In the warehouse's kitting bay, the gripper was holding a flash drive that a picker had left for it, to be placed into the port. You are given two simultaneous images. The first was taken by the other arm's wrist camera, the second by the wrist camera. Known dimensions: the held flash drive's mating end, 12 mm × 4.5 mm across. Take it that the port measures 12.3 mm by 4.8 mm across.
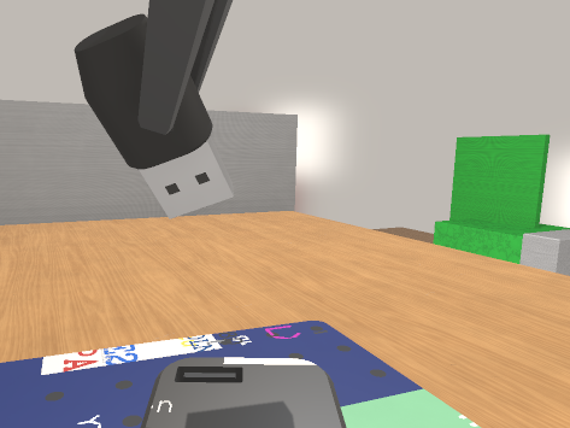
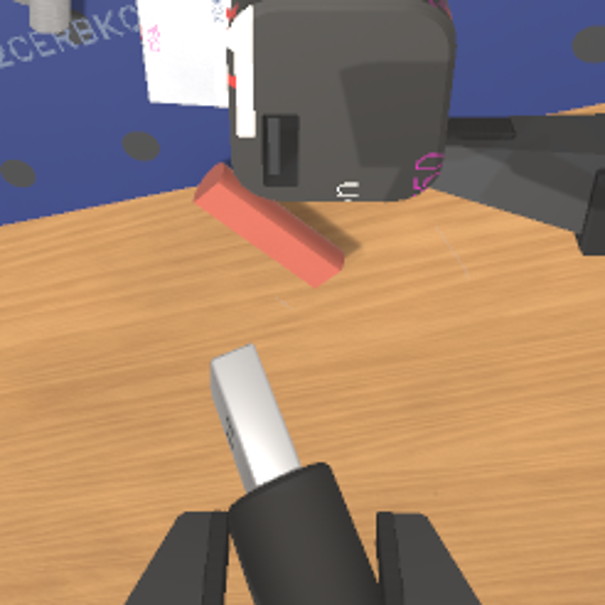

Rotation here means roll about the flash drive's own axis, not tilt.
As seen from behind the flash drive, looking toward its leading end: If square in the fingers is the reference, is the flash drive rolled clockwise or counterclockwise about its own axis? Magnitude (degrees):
clockwise, 5 deg
